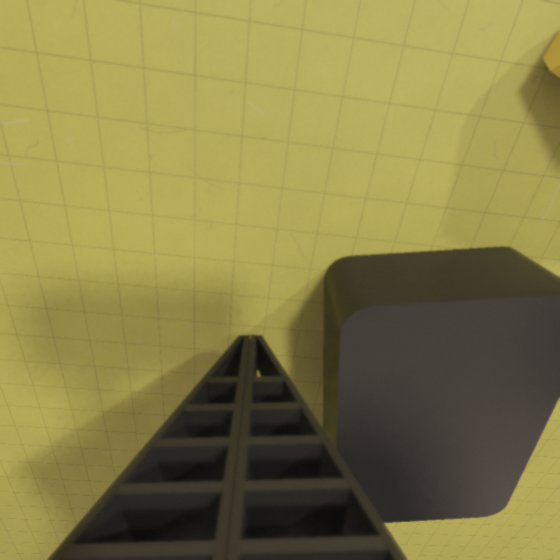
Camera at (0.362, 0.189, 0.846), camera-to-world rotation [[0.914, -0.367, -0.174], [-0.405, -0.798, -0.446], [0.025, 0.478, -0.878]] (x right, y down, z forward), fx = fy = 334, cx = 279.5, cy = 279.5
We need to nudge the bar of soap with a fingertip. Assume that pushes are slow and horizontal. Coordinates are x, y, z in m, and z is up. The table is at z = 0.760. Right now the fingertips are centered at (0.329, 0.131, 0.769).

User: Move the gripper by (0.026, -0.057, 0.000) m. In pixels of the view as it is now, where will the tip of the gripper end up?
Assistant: (387, 440)

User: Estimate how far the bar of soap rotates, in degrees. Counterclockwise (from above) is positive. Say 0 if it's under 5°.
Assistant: 22

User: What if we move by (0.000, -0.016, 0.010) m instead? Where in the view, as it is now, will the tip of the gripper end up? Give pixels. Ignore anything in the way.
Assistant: (273, 413)

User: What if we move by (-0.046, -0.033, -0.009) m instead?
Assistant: (181, 437)

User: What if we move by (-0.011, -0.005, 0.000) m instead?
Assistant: (226, 377)

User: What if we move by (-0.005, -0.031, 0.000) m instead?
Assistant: (278, 421)
